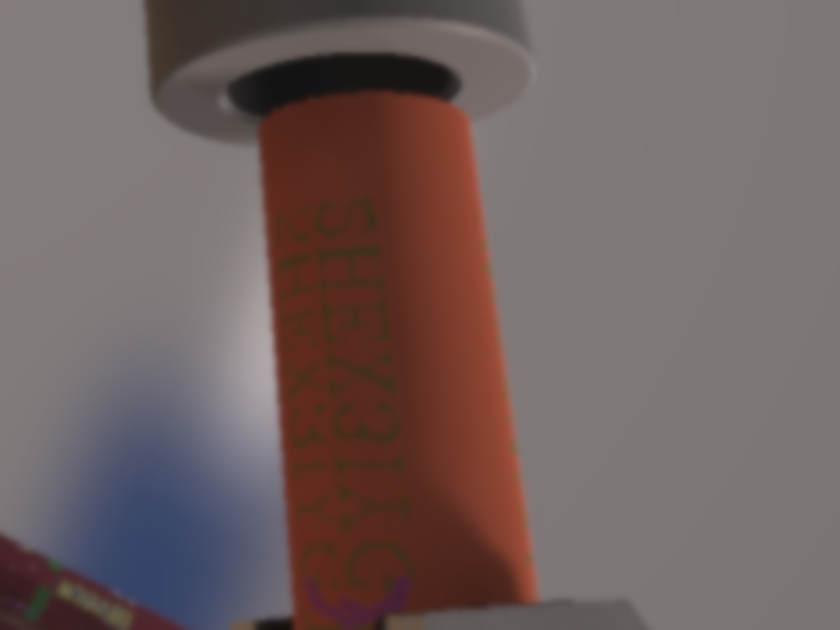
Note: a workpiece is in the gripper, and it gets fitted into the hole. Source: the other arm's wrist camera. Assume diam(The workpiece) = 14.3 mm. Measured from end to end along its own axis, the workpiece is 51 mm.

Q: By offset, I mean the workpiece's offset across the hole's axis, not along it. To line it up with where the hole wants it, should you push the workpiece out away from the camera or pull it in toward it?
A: Pull in
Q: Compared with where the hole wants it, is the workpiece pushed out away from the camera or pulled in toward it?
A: Pushed out
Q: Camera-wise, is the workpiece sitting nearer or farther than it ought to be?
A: farther
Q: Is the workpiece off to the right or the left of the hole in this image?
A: The right
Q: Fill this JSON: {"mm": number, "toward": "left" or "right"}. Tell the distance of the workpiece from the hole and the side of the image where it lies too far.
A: {"mm": 1.3, "toward": "right"}
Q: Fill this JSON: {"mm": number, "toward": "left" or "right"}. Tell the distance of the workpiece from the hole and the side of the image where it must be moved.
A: {"mm": 1.3, "toward": "left"}
